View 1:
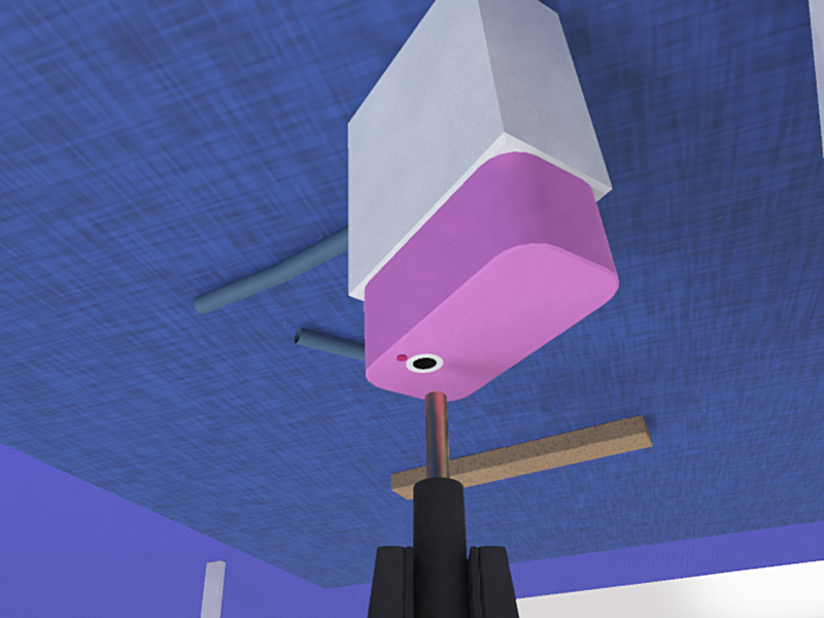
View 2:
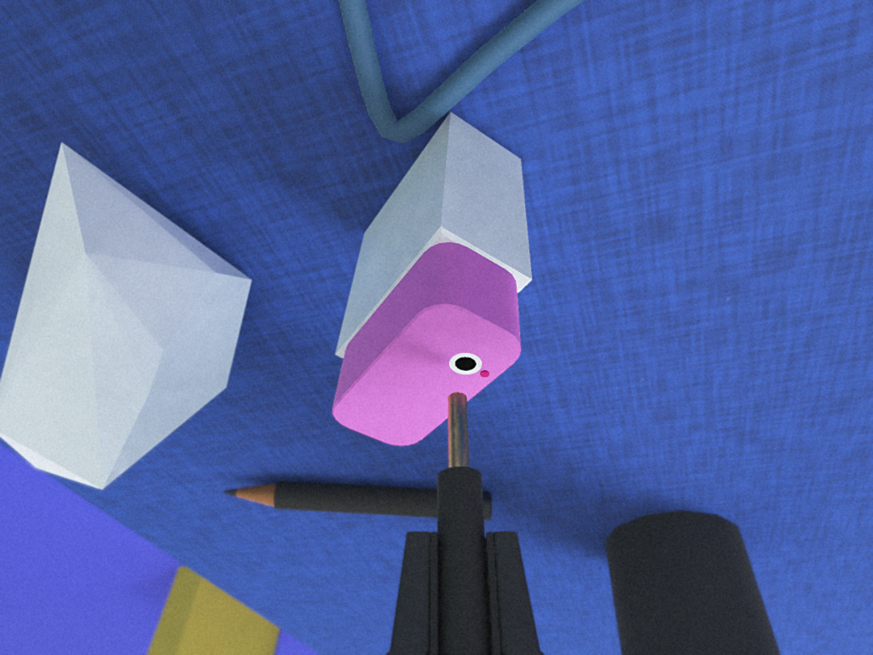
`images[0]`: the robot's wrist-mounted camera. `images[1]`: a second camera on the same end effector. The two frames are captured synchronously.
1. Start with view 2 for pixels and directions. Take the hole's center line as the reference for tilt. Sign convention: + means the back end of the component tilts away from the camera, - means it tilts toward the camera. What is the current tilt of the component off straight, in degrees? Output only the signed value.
+5

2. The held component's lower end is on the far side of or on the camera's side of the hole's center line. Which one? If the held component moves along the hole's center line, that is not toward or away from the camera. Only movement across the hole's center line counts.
Far side

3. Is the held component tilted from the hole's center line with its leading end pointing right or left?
Left

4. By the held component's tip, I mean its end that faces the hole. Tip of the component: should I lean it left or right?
Right.
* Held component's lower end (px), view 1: (435, 394)
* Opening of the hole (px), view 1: (424, 363)
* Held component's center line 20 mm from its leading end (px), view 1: (438, 499)
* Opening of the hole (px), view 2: (465, 363)
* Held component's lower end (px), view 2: (457, 395)
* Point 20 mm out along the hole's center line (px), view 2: (463, 442)
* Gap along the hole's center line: 7.5 mm
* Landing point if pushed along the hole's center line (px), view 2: (458, 367)
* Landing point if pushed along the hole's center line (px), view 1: (432, 359)
